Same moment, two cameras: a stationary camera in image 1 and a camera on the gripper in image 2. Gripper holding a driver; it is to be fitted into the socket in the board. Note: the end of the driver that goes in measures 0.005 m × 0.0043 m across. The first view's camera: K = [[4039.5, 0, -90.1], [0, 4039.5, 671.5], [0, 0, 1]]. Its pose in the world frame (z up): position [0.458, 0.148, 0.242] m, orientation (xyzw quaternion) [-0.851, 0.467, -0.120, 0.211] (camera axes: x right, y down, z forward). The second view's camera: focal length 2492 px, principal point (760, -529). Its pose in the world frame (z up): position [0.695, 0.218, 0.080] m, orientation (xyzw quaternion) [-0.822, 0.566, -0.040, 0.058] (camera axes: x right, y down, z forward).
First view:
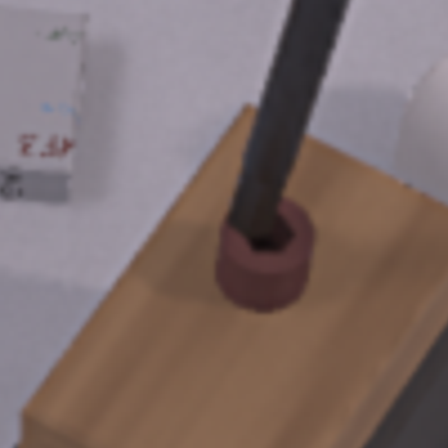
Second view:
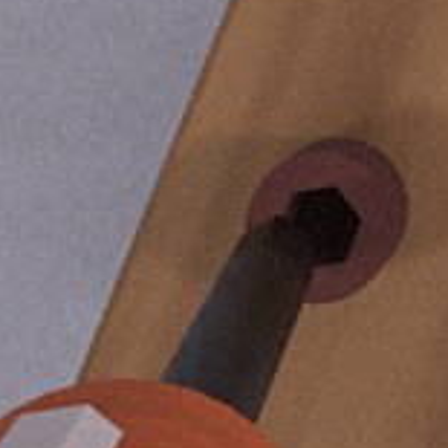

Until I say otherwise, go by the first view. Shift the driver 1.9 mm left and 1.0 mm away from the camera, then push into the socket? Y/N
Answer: No. That move goes the wrong way. Swing the driver's tail end 5° left, pivoting on its tip. Roll it 21° clockwise, as seen from its tail end. Move the driver 1.9 mm right and 1.0 mm away from the camera. Then guide it straight in.
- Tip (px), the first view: (249, 219)
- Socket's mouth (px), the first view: (267, 233)
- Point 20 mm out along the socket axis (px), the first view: (286, 108)
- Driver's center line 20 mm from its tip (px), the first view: (287, 101)
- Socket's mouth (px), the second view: (318, 227)
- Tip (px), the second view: (277, 255)
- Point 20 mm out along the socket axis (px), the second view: (253, 287)
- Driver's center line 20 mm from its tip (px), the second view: (241, 332)
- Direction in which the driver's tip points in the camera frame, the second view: [-0.10, 0.11, 0.99]
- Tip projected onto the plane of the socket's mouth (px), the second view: (288, 246)
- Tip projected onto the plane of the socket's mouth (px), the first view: (246, 239)

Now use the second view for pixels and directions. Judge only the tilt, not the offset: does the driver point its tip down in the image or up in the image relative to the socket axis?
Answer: Up

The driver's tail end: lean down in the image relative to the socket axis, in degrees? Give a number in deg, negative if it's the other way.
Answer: 2
